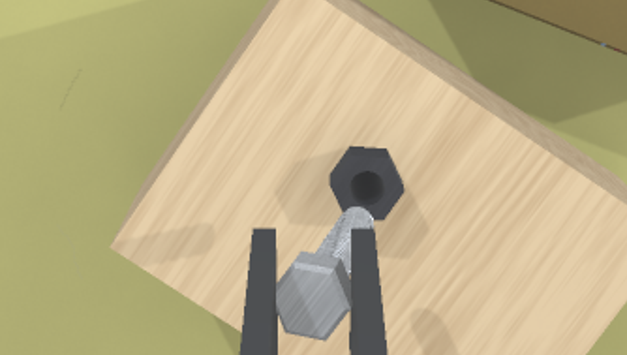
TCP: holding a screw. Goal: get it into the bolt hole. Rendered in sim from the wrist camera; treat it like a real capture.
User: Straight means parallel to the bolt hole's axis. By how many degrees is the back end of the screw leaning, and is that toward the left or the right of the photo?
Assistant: 10°, toward the left.

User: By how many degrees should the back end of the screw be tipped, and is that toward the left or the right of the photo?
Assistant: 10°, toward the right.

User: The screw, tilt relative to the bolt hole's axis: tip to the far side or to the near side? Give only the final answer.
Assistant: Far side

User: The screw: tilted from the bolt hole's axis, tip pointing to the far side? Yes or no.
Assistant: Yes

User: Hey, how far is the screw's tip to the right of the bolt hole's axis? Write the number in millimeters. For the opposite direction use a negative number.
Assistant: -2.6

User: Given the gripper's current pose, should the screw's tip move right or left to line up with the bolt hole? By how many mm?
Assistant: Right, 2.6 mm

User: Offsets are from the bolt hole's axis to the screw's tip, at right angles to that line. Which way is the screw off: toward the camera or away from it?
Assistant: Away from the camera, 2.6 mm.

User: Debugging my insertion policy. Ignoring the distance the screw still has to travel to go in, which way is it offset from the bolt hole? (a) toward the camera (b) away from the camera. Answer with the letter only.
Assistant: b

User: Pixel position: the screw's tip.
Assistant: (357, 223)

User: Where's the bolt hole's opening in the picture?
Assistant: (367, 188)

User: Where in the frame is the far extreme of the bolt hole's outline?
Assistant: (369, 205)

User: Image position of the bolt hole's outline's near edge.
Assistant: (365, 171)

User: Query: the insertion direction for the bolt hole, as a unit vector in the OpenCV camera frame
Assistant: [0.00, -0.12, 0.99]

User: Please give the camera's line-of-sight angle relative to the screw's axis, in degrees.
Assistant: 17°

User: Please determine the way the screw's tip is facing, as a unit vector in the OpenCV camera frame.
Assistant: [0.20, 0.01, 0.98]

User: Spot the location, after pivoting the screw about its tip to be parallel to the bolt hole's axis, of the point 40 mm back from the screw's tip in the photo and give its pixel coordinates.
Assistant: (370, 344)

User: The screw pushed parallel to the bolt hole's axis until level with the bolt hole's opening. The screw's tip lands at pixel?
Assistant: (354, 204)
